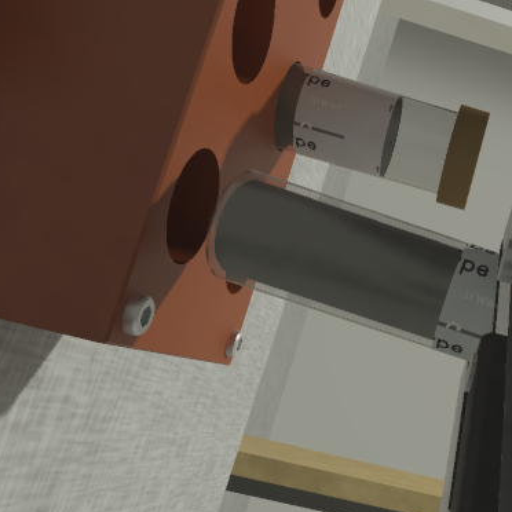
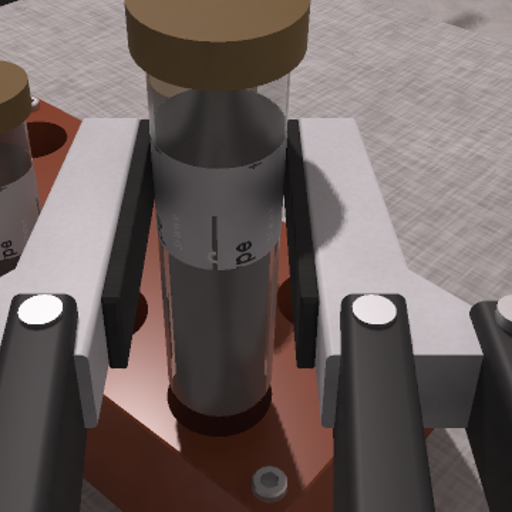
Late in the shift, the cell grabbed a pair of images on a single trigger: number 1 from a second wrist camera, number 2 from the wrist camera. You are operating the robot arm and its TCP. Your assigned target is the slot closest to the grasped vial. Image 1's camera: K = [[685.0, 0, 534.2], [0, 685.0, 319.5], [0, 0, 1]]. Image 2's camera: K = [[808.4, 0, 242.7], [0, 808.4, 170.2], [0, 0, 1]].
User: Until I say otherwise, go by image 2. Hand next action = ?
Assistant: Tilt the grasped vial's back end 5.9° to the far side, pivoting on its tip. Move the grasped vial 1 mm to the far side. Then guide it straight in.
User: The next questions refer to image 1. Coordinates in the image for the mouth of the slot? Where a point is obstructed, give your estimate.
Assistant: [194, 206]
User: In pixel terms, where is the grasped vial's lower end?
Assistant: [232, 222]
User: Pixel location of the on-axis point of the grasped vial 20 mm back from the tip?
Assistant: [342, 259]
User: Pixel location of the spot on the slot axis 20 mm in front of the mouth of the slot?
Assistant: [308, 237]
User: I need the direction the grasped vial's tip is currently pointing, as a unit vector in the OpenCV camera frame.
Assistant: [-0.95, -0.32, -0.05]
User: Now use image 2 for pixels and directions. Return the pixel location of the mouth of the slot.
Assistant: [219, 393]
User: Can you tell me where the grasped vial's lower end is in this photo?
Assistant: [220, 374]
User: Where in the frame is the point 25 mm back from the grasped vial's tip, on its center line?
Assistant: [219, 287]
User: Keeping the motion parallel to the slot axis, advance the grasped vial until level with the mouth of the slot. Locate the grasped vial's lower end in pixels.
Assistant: [220, 399]
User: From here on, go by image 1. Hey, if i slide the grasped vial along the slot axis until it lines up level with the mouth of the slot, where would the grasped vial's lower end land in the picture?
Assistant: [191, 211]
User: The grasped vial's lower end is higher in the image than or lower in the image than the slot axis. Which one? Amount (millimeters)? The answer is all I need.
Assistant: Lower, 1 mm
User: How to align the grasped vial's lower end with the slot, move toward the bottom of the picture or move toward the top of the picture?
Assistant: Up
